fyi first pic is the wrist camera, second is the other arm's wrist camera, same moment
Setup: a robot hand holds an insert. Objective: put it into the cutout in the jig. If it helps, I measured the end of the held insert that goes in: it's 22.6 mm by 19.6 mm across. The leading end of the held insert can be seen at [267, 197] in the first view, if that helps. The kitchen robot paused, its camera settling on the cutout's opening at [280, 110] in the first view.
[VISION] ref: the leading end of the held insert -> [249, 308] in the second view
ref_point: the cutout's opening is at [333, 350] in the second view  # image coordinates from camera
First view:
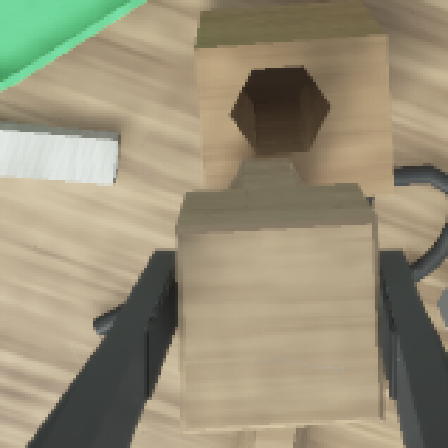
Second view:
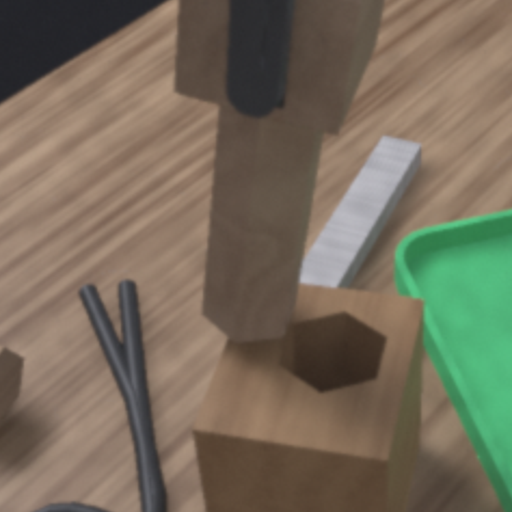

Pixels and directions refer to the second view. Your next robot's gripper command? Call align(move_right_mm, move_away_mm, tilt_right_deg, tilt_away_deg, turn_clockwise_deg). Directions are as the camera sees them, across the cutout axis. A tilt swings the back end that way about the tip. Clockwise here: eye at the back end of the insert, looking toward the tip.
align(18.6, -10.8, -9, 3, -2)
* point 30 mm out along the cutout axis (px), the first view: [286, 147]
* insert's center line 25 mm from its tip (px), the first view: [269, 220]
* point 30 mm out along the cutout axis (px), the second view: [329, 253]
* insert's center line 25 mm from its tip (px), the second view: [259, 230]
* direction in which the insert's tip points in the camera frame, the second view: [-0.11, 0.72, 0.68]
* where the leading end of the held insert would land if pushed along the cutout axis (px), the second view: [250, 323]
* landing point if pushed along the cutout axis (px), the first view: [266, 190]

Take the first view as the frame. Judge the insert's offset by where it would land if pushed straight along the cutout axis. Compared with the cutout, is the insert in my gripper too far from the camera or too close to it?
It's too far from the camera.

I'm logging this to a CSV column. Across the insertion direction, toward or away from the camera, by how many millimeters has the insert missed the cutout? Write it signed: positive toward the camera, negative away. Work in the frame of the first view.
-20.6

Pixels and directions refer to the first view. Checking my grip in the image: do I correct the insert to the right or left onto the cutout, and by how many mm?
Right, 6.2 mm

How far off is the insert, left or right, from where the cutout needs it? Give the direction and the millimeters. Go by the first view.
6.2 mm left
